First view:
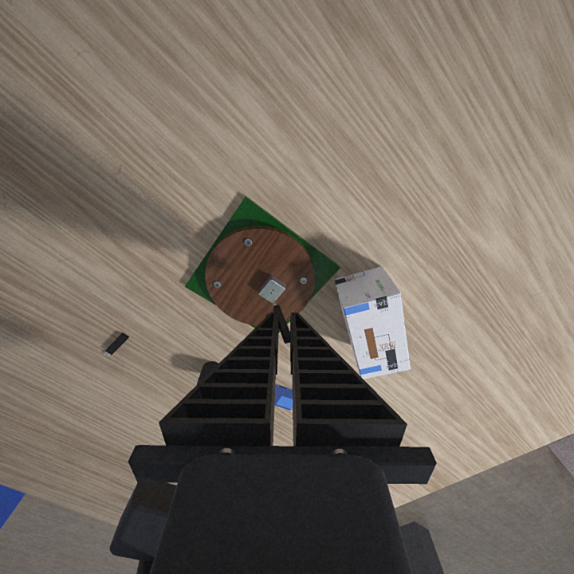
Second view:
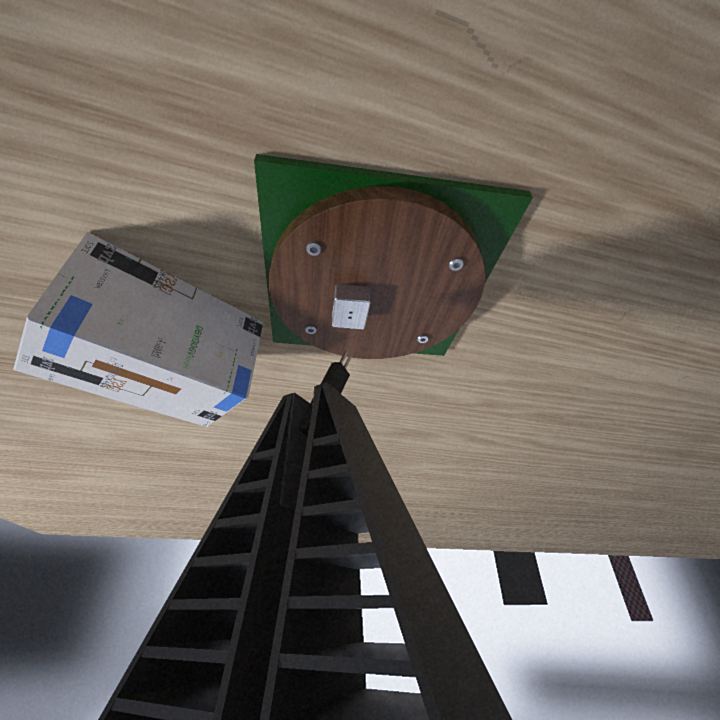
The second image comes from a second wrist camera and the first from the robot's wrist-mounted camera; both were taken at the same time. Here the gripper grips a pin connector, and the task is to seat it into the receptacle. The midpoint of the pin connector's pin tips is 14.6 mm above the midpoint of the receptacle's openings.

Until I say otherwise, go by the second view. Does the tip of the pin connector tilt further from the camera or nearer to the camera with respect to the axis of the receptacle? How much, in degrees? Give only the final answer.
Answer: further, 1°
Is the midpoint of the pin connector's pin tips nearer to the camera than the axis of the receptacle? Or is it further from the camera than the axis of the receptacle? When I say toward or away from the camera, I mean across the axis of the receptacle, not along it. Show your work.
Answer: The second view: tip at [348, 353], receptacle at [350, 315]
The first view: tip at [273, 301], receptacle at [272, 292]
Let g be the gap along the axis, d the offset away from the second view's camera, and s the offset to the right in the second view
s ≈ -0.4 mm
In the second view it looks 12.2 mm out along the axis: 0.74 g + 0.67 d = 12.2
In the first view it looks 5.9 mm out along the axis: 0.5 g - 0.78 d - 0.38 s = 5.9
Solving: g = 14.7 mm, d = 2.0 mm
=> further
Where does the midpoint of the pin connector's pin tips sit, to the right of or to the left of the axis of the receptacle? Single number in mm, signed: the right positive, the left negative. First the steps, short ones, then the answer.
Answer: Tip at [348, 353], receptacle at [350, 315]
Gap along the axis ≈ 14.6 mm
Pushed straight in, it lands at [349, 319]
Its miss has a component of 1.2 px to the left
Scale that way ≈ 2.93 px/mm
Offset = 1.2 / 2.93 = 0.4 mm
=> -0.4
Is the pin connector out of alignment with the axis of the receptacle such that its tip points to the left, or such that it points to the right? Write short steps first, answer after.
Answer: Tip at [348, 353]
30 mm back along its center line: [307, 434]
If it were straight, that would be at [347, 442]
The difference has a component of 39.6 px to the left
At about 3.68 px/mm, that's 39.6 / 3.68 = 10.8 mm
Its rear end leans asin(10.8 / 30) = 21° that way, so its tip points to the right
=> right
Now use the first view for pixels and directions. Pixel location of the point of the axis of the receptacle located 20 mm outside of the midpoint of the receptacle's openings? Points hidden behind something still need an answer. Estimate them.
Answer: [270, 308]
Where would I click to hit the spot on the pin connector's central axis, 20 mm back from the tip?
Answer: [282, 325]
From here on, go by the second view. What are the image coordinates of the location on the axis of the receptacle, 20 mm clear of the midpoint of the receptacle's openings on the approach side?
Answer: [349, 363]
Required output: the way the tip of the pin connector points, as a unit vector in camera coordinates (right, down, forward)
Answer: [0.35, -0.75, 0.56]
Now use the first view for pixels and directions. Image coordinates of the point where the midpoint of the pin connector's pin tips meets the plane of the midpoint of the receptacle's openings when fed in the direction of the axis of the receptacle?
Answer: [274, 289]
